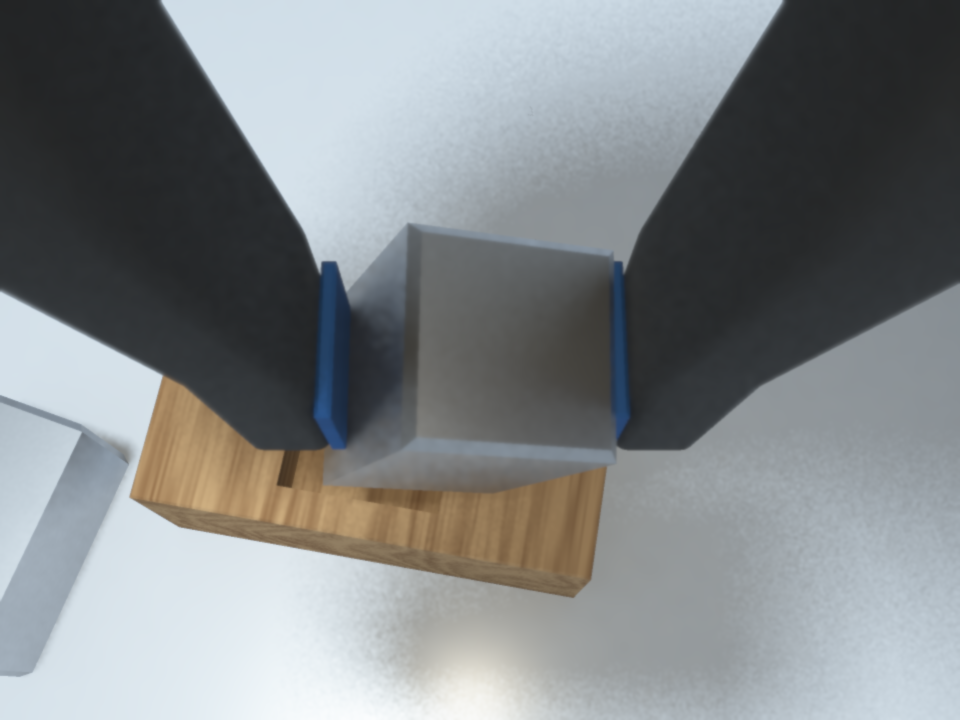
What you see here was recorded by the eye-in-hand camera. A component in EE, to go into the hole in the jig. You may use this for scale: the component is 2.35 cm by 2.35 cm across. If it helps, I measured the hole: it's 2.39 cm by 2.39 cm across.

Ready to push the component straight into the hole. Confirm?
Not yet. Swing the component's tail end 20 deg left and 5 deg toward the top of the picture, pivoting on its tip. Turn it 10 deg clockwise, as seen from its tail end. Move the component 6.1 mm left and 1.0 mm toward the top of the picture. Then push it straight in.
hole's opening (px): (373, 420)
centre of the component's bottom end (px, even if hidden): (409, 404)
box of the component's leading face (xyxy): [330, 321, 483, 485]
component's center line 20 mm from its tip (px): (457, 376)
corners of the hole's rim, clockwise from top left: (312, 332), (467, 358), (438, 514), (276, 485)
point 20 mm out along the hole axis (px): (360, 382)
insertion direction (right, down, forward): [0.00, 0.30, 0.95]
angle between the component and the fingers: 20 deg
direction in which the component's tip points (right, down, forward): [-0.34, 0.20, 0.92]
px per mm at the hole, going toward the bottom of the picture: 6.5
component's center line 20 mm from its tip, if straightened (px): (400, 359)
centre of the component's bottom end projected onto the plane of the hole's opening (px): (414, 427)
